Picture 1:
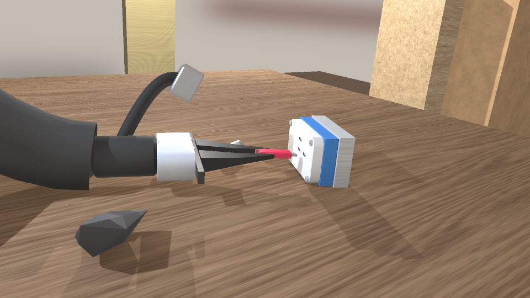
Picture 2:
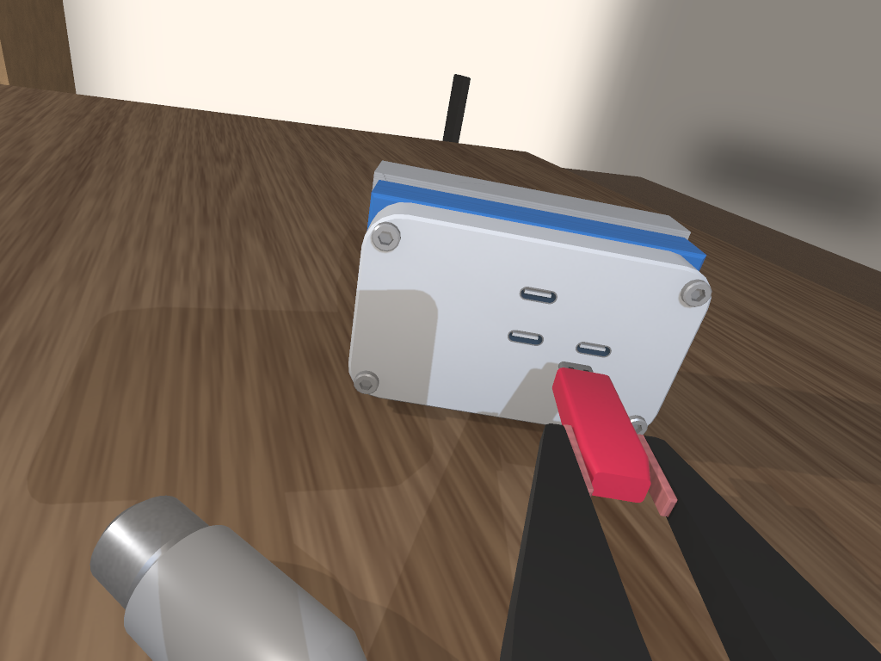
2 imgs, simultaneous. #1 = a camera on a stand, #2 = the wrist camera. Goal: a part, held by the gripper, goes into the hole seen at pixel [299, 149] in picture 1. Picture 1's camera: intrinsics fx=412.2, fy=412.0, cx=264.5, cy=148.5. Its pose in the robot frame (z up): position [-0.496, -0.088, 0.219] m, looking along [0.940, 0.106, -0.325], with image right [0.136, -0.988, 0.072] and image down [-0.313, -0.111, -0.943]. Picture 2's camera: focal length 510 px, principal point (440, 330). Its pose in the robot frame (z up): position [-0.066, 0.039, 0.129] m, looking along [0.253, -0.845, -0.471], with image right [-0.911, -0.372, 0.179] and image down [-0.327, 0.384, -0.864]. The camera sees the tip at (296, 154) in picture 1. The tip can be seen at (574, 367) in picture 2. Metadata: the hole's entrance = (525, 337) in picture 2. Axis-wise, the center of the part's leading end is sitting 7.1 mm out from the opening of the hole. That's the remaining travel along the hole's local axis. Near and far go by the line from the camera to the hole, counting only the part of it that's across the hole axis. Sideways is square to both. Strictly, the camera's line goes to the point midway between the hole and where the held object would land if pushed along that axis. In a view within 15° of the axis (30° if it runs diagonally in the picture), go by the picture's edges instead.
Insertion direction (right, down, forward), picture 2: [0.02, -0.47, 0.88]
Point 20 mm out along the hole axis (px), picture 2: (536, 382)

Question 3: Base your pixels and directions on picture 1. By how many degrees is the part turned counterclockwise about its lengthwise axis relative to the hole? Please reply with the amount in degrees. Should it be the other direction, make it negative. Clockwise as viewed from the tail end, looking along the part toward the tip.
+1

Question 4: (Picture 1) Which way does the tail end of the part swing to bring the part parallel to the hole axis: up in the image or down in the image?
Down

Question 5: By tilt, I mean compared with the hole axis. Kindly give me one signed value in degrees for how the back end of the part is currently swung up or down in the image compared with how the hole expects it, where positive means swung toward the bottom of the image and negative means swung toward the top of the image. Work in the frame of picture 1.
-3°
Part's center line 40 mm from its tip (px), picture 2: (617, 481)
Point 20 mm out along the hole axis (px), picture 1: (282, 149)
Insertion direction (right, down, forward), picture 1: [0.97, -0.01, 0.24]

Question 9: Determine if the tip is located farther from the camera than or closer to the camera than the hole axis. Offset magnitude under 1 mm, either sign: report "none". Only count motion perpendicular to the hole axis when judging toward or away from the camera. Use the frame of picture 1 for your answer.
Closer

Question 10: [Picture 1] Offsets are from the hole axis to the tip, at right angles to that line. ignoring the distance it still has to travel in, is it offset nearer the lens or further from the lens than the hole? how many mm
nearer the lens, 10.6 mm
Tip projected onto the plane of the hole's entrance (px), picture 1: (302, 154)

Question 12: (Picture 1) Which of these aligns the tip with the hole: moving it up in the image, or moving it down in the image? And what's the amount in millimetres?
Up, 6.0 mm

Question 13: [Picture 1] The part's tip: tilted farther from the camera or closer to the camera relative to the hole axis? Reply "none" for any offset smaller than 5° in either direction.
none

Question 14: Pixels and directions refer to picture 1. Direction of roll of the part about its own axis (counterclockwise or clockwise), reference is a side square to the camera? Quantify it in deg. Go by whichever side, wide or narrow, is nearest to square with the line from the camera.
Unclear from this view: probably between 39° clockwise and 23° counterclockwise. I'd look again from closer, or from another side.
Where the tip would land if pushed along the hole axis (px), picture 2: (569, 352)
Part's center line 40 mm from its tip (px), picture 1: (260, 152)
